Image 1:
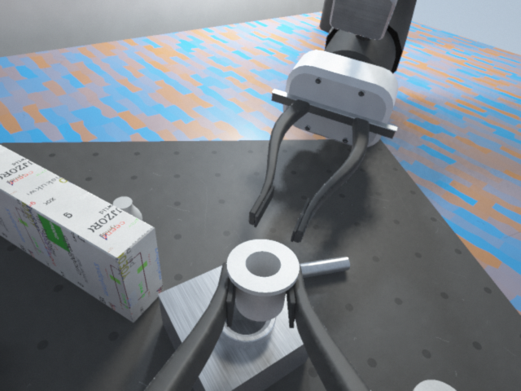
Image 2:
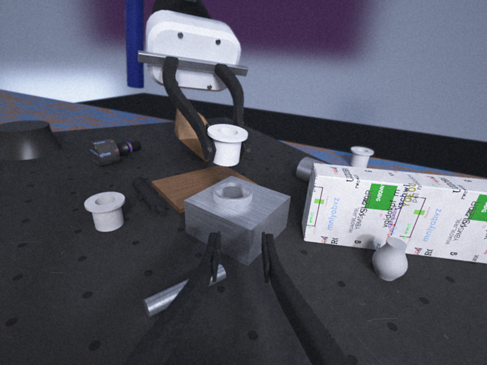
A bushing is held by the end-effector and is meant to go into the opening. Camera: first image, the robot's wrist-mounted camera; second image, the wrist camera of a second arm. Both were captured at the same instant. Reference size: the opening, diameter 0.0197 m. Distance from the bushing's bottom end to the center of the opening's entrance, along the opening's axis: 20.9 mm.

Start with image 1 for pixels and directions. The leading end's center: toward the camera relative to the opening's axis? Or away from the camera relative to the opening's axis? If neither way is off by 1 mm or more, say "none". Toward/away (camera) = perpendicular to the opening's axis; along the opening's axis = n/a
toward
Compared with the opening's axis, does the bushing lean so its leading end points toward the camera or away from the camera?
toward
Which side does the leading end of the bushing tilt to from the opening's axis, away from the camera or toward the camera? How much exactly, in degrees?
6° toward
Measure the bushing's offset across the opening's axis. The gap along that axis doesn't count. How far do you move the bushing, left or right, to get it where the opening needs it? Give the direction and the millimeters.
5 mm left
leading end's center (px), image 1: [259, 300]
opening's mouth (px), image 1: [245, 311]
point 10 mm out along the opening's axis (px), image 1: [247, 299]
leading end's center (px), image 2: [224, 159]
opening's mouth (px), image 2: [233, 189]
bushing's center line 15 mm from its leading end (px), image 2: [227, 139]
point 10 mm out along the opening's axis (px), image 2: [233, 177]
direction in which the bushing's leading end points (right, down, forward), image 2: [-0.13, 0.85, 0.51]
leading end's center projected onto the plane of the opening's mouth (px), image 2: [224, 186]
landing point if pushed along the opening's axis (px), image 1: [255, 326]
